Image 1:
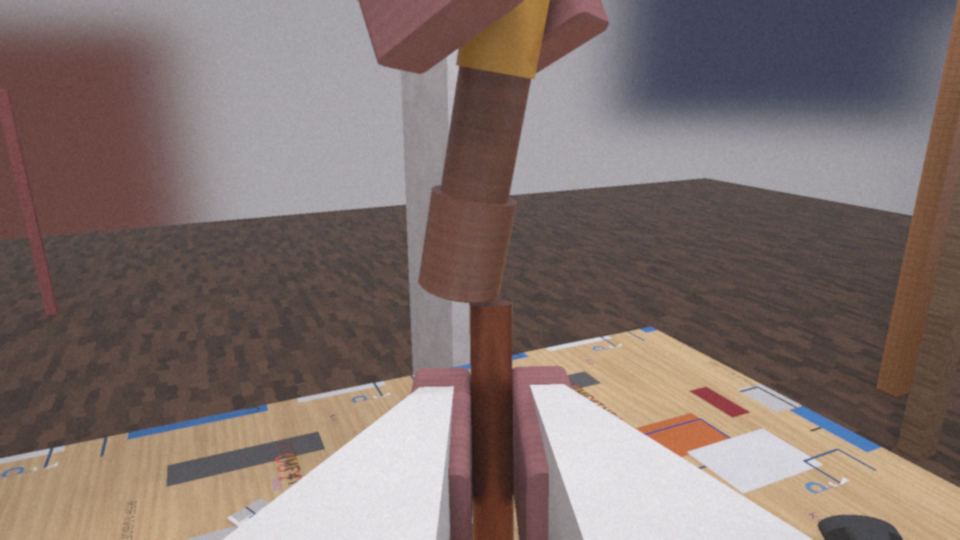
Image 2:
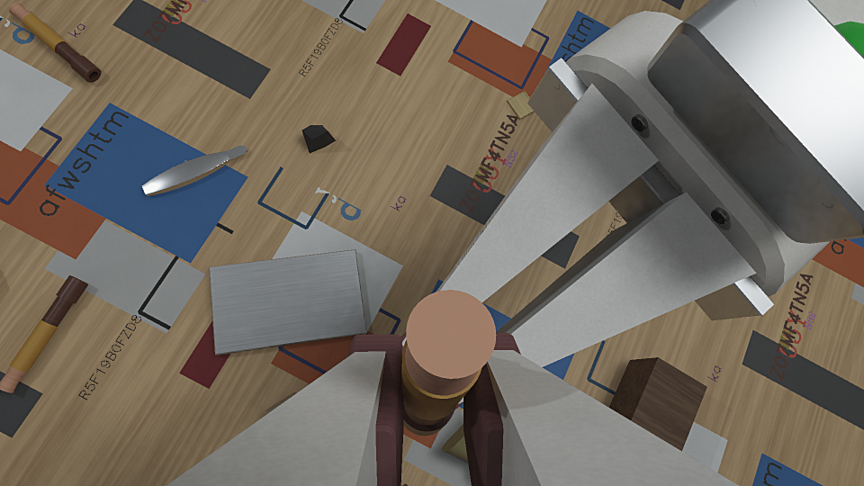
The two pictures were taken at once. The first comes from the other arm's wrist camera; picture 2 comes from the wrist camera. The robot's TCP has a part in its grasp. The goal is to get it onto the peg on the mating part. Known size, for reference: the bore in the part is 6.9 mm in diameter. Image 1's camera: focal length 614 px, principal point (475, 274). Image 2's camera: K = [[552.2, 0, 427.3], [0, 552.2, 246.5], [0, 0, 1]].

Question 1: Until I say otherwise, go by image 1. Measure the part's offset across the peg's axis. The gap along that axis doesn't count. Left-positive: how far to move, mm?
-4.8 mm
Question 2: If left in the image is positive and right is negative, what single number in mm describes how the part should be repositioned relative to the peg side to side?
-4.8 mm
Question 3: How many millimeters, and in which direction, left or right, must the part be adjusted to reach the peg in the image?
4.8 mm, right
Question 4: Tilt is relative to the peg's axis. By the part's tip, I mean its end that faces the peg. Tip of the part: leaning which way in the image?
Left
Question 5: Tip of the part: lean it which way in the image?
Right
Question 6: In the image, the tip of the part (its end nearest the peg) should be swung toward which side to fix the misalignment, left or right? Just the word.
right
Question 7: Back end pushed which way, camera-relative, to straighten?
Away from the camera.
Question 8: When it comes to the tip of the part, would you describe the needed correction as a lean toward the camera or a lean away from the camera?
Toward
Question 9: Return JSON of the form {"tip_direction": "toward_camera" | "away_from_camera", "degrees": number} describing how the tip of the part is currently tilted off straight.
{"tip_direction": "away_from_camera", "degrees": 11}
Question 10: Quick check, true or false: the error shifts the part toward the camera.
False
